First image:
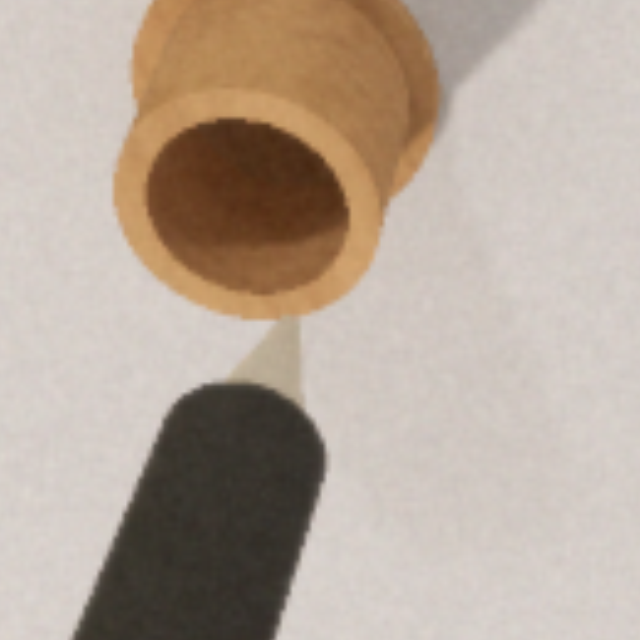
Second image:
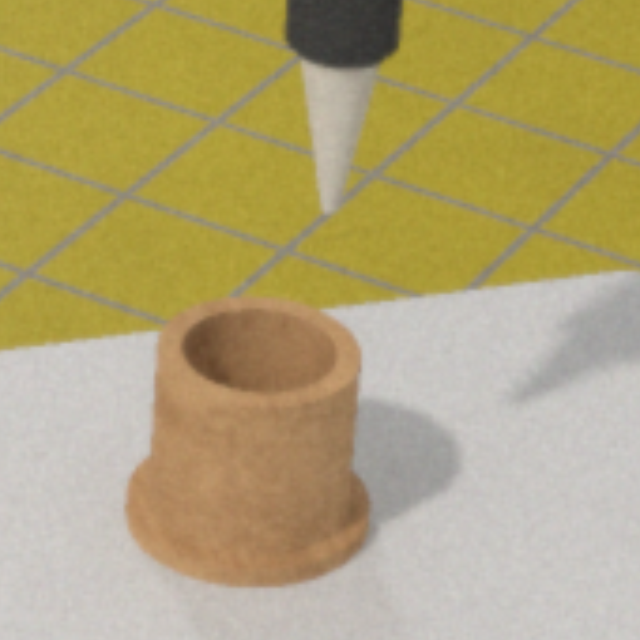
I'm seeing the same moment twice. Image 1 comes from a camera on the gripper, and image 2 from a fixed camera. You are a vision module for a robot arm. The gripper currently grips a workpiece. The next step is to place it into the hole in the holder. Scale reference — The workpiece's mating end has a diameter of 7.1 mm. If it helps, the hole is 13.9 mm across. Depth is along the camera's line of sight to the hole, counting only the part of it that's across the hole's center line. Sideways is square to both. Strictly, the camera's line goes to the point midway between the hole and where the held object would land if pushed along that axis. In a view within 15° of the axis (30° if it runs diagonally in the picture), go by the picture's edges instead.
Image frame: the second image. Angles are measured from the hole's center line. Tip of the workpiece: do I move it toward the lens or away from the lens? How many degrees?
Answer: Away from the lens, 5°
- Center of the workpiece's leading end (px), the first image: (289, 325)
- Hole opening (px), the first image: (247, 208)
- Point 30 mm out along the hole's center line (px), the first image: (162, 469)
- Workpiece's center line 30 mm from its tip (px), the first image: (195, 584)
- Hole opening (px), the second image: (259, 350)
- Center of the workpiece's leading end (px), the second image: (329, 209)
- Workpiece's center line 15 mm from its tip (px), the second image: (341, 51)
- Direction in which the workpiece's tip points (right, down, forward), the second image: [-0.10, 0.89, 0.45]
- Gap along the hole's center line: 14.8 mm
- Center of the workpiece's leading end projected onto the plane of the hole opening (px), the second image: (318, 351)
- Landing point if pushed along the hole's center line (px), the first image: (323, 206)
